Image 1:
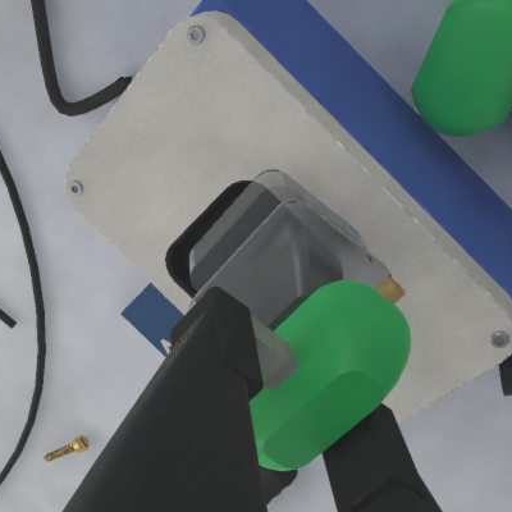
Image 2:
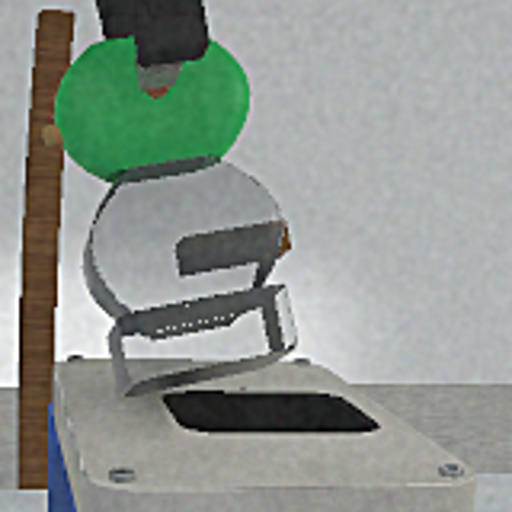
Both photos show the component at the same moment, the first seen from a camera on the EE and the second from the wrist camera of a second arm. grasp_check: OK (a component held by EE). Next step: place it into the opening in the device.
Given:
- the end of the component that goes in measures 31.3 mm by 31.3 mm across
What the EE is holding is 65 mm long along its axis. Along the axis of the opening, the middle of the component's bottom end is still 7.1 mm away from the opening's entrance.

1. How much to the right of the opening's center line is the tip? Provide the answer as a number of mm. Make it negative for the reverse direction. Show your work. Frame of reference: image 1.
Tip at (273, 248), opening at (249, 268)
Gap along the axis ≈ 7.1 mm
Pushed straight in, it lands at (280, 237)
Its miss has a component of 27.8 px to the right
Scale that way ≈ 3.94 px/mm
Offset = 27.8 / 3.94 = 7.1 mm
So: 7.1
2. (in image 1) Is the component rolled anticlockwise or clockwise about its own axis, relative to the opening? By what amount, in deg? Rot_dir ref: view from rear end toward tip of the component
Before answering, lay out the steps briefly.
Across its tip, its midline runs from (232, 291) to (317, 201)
Matched to the opening, that would run from (231, 290) to (318, 202)
So it's rolled about 1° anticlockwise
So: 1 degree anticlockwise
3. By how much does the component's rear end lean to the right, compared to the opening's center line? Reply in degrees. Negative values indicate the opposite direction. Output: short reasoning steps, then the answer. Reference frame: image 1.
Tip at (273, 248)
50 mm back along its center line: (306, 367)
If it were straight, that would be at (205, 350)
The difference has a component of 99.6 px to the right
At about 5.46 px/mm, that's 99.6 / 5.46 = 18.2 mm
Its rear end leans asin(18.2 / 50) = 21° that way, so its tip points to the left
So: 21
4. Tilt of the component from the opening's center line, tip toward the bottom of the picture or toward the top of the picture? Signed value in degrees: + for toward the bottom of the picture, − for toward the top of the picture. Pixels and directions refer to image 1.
-1
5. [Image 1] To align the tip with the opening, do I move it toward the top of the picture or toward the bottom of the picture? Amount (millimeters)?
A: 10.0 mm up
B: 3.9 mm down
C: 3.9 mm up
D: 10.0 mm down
D
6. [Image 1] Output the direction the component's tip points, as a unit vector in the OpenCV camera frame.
[0.04, -0.53, 0.85]
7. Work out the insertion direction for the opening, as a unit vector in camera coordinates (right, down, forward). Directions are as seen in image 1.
[0.40, -0.47, 0.79]
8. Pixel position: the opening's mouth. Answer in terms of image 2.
(267, 410)
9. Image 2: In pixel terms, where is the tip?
(206, 374)
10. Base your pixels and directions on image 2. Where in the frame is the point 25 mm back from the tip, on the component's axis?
(178, 244)
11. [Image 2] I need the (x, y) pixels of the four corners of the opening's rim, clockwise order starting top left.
(161, 391), (332, 392), (384, 431), (189, 432)
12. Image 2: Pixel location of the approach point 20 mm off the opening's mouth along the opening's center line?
(272, 306)
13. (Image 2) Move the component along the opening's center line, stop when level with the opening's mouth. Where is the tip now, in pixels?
(204, 411)
